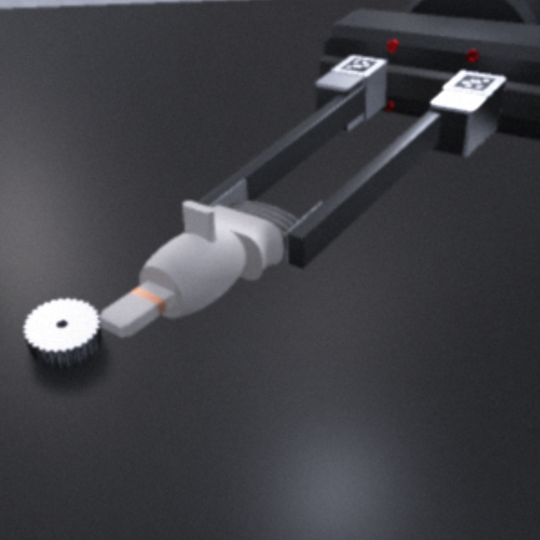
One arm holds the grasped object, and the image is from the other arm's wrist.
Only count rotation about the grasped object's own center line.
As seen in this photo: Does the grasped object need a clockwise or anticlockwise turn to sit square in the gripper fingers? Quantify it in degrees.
Clockwise, 1.1°
